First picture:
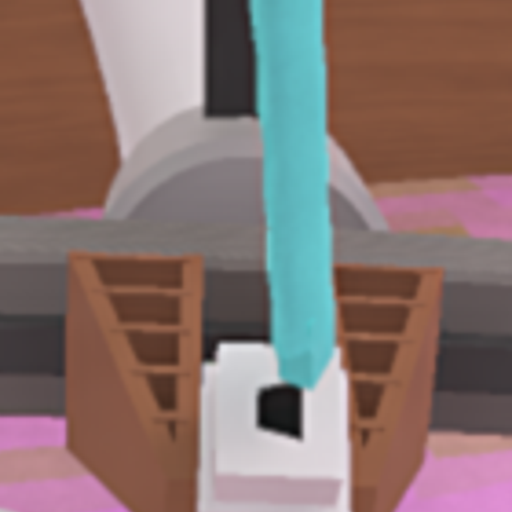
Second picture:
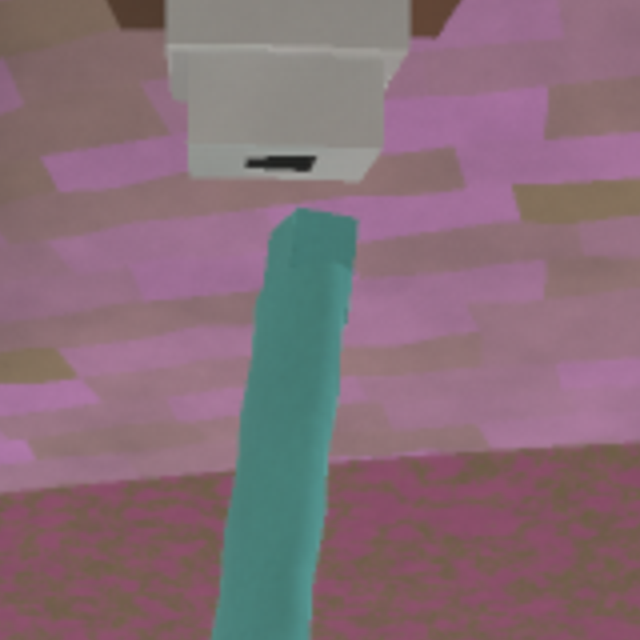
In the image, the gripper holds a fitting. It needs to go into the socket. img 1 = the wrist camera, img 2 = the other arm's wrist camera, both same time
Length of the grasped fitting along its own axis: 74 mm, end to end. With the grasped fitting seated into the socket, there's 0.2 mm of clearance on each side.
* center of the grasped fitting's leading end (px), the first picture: (304, 370)
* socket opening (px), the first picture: (280, 408)
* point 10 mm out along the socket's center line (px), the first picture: (288, 357)
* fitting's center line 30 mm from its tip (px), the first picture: (292, 101)
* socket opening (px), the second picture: (279, 163)
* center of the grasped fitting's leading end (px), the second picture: (310, 227)
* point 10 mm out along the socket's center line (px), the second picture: (277, 299)
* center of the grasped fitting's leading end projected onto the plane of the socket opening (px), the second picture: (311, 160)
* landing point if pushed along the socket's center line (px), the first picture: (300, 394)

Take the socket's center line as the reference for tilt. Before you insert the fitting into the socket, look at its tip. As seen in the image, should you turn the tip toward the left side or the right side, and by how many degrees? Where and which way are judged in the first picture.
The left side, 9.9 degrees

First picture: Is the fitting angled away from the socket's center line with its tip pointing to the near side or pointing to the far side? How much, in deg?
near side, 21.2 deg

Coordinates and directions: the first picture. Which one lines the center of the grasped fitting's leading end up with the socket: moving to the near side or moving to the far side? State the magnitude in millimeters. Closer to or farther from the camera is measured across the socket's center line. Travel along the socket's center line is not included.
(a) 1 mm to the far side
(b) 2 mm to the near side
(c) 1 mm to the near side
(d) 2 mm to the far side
b

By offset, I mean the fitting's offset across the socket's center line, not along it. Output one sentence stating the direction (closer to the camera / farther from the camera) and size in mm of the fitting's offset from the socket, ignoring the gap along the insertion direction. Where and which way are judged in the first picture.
The fitting is 2 mm farther from the camera.

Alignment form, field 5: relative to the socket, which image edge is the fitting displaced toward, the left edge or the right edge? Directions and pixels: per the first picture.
Right edge

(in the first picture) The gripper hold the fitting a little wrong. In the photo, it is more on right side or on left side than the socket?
Right side

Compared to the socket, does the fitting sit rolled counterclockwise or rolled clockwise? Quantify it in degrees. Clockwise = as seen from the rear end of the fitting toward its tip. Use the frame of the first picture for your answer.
clockwise, 21.2 deg

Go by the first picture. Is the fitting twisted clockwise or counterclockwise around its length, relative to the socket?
clockwise

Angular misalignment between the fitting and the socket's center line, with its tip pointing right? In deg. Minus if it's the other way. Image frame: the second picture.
+5.5

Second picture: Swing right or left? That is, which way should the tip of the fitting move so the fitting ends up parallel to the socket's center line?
left
